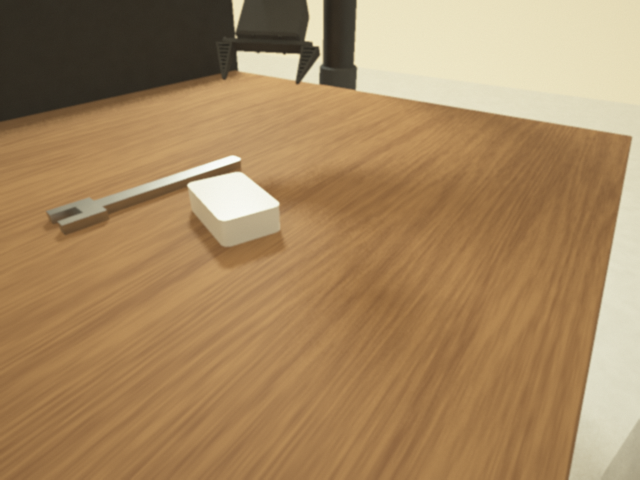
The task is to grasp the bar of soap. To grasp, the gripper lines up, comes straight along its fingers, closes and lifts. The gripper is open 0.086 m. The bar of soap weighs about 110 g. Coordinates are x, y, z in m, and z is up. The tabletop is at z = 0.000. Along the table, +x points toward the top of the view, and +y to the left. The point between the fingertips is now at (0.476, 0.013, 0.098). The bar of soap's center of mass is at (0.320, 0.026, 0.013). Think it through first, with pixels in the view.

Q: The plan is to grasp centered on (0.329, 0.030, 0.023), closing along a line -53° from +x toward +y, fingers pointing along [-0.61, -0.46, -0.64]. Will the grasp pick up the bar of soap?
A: Open fingertips: (187, 204) and (266, 182)
Their height above the table: 0.023 m
Way in: clear.
The fingers overlap it by 0.008 m from their tips.
Width at the pads: 0.059 m
Once gripped, the pads press on it about 5° from head-on.
Weight: about 110 g
Center of mass: (232, 206)
The pads can hold that.
Answer: Yes.
